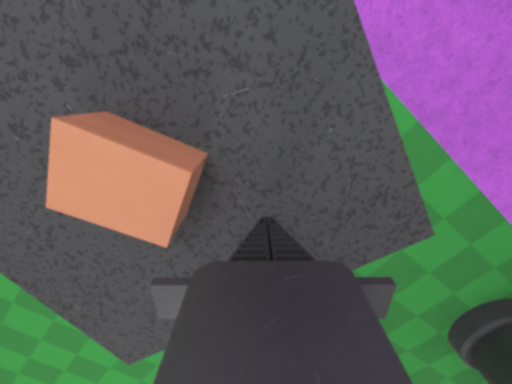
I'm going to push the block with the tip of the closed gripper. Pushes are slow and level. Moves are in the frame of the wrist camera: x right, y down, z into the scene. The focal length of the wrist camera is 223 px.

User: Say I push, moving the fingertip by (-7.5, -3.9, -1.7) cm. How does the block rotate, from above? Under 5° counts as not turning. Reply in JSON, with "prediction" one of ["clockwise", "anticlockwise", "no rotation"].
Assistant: {"prediction": "anticlockwise"}
